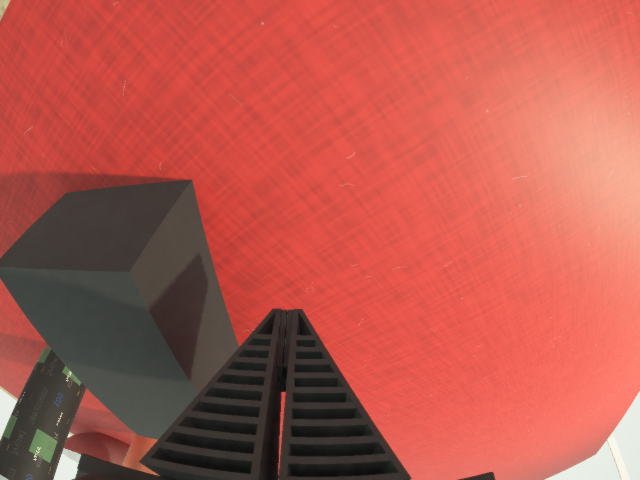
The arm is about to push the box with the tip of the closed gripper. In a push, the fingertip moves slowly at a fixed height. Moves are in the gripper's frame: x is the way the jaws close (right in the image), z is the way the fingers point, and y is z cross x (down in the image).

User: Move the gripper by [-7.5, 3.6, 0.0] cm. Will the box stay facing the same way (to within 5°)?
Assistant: Yes.
